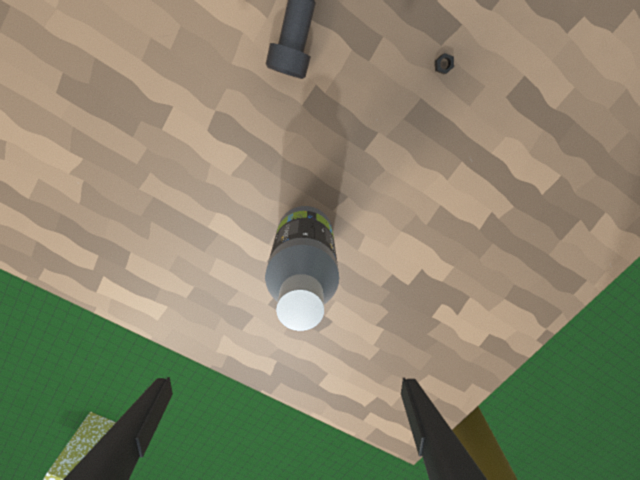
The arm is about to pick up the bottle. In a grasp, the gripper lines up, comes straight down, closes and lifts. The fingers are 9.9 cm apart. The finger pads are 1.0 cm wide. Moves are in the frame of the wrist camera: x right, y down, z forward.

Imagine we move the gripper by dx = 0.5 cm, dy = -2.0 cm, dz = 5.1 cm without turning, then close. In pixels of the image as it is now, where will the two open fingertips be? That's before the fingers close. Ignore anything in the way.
[218, 313] and [390, 313]

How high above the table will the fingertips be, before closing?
13.5 cm

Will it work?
No.

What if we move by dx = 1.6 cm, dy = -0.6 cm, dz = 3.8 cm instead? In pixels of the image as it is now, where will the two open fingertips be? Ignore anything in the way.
[231, 344] and [414, 345]

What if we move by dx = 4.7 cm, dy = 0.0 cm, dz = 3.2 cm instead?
[287, 360] and [476, 360]

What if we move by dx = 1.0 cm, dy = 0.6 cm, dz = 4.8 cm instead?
[224, 361] and [398, 361]

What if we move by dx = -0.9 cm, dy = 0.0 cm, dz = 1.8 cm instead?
[168, 369] and [374, 370]
